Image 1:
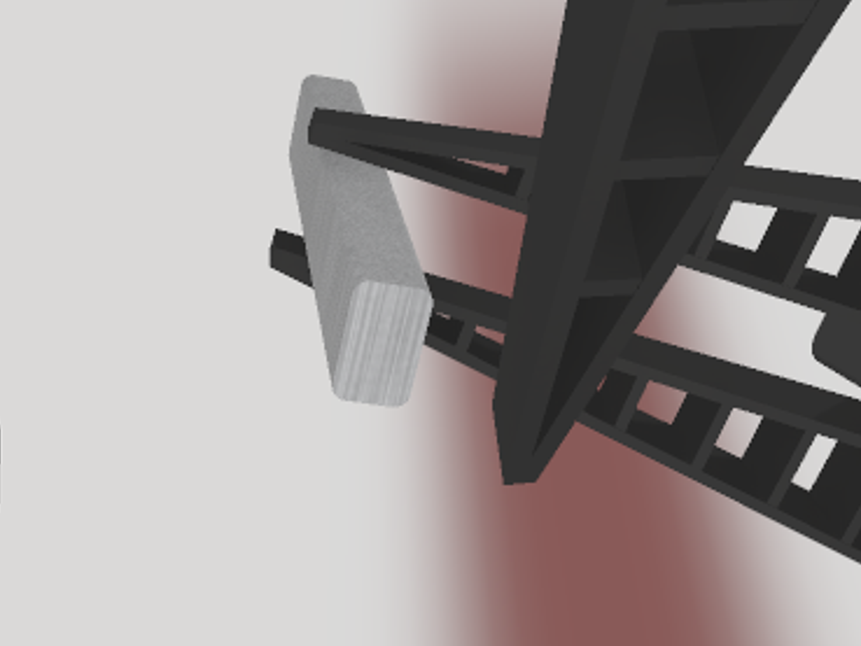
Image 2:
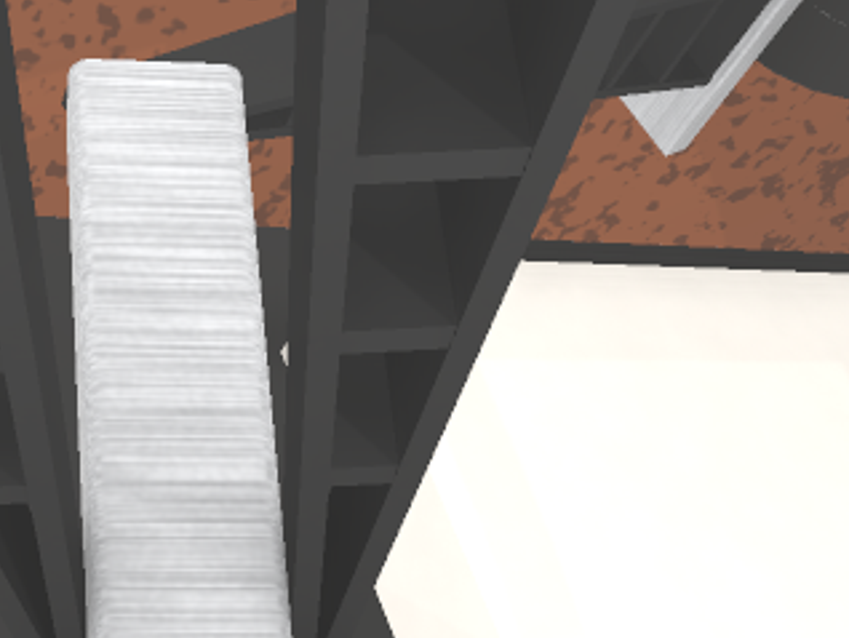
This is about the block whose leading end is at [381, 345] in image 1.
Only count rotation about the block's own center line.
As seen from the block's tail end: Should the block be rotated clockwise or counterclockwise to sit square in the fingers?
Counterclockwise
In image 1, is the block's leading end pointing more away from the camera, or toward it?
Toward
